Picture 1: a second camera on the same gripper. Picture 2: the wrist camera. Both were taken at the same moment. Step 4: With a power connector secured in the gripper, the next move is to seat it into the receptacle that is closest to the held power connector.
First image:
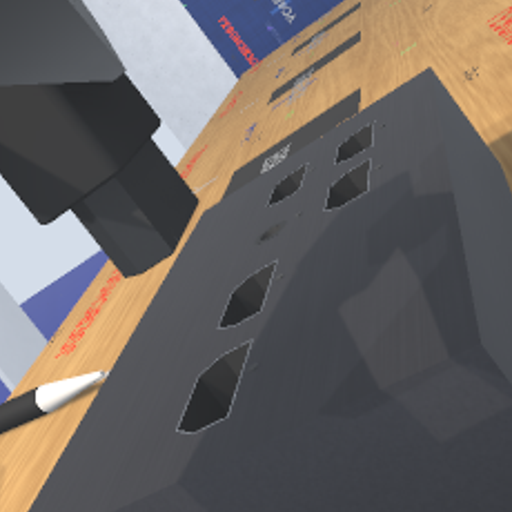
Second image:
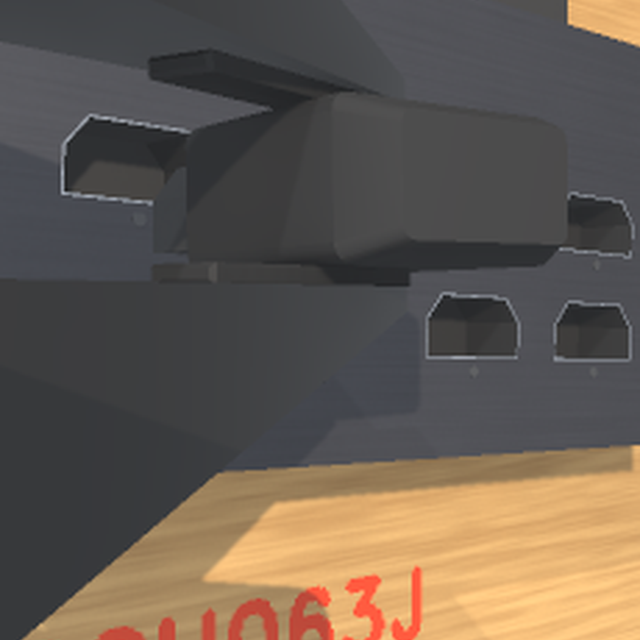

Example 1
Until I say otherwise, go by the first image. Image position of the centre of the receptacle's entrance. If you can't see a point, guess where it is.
[214, 389]
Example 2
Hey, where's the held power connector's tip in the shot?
[162, 242]
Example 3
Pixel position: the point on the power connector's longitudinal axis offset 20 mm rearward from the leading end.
[87, 146]
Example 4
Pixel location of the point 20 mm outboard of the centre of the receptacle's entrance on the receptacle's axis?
[143, 298]
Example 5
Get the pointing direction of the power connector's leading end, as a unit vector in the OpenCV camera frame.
[0.61, 0.79, 0.09]
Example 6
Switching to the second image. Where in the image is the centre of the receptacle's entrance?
[140, 163]
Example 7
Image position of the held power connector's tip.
[232, 213]
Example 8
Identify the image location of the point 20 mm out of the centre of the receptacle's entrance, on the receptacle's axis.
[209, 148]
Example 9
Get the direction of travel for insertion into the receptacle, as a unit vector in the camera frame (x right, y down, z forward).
[-0.68, 0.00, 0.73]
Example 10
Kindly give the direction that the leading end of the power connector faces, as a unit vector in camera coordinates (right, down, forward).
[-0.67, 0.00, 0.74]
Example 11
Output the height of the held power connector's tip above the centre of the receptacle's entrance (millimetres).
26.4
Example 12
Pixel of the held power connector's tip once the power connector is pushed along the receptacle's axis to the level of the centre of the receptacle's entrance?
[138, 225]
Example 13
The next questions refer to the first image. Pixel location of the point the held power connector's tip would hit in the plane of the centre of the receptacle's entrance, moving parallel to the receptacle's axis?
[258, 366]
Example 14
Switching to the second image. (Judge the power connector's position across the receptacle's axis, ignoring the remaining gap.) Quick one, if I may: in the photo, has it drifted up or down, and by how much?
Down, 9.1 mm
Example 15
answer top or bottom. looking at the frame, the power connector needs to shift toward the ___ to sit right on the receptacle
top
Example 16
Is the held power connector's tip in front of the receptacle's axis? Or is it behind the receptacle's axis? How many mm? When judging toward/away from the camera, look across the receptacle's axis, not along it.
2.4 mm in front
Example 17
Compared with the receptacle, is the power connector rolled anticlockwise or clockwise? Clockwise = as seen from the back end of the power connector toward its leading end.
anticlockwise
